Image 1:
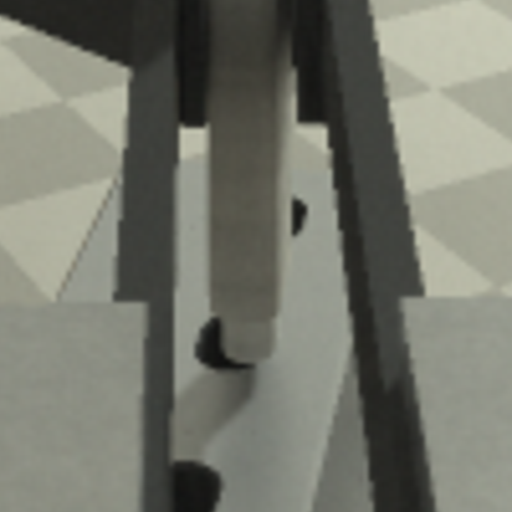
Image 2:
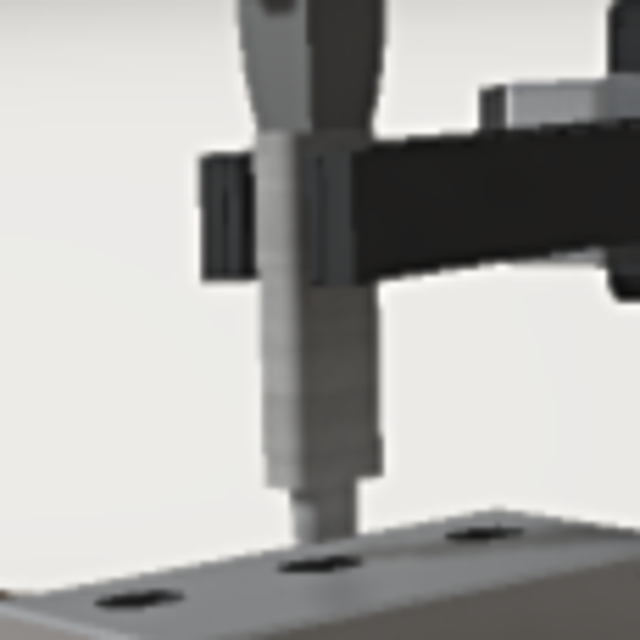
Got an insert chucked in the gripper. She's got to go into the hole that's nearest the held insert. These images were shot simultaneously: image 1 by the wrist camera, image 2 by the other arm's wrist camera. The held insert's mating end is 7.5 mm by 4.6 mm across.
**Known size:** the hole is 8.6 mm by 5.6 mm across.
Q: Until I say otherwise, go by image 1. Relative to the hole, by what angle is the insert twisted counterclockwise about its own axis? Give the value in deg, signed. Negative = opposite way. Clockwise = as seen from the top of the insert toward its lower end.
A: 3

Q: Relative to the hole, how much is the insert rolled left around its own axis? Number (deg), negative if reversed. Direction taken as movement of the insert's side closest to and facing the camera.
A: -3

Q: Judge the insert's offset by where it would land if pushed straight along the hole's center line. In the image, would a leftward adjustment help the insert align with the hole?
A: Yes

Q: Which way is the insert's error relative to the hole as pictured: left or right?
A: Right

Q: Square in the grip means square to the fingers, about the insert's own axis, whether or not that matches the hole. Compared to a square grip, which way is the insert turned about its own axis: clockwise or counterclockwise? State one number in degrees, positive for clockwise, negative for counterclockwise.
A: 9

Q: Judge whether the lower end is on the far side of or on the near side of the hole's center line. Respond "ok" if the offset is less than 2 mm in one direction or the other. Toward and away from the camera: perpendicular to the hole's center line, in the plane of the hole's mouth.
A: near side

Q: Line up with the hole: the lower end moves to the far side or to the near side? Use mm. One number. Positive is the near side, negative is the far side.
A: -3.1

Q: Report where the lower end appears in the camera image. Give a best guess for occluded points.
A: [251, 340]

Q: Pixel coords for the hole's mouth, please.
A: [231, 341]

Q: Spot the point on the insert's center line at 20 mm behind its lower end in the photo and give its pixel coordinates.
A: [249, 130]

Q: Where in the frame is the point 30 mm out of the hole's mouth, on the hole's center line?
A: [228, 29]

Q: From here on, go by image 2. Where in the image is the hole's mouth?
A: [320, 565]

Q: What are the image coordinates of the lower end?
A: [325, 537]

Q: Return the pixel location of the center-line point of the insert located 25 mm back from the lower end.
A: [319, 283]

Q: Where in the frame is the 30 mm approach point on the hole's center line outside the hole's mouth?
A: [313, 255]

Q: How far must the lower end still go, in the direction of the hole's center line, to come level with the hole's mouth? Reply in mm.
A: 2.0 mm

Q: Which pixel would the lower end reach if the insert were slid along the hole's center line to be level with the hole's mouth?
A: [325, 558]

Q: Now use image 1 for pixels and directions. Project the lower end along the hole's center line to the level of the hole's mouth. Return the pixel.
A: [251, 361]

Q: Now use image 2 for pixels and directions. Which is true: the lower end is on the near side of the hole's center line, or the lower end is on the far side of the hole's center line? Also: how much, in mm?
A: far side, 3.5 mm

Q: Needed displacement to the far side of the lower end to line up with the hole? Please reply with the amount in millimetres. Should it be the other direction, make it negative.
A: -3.5
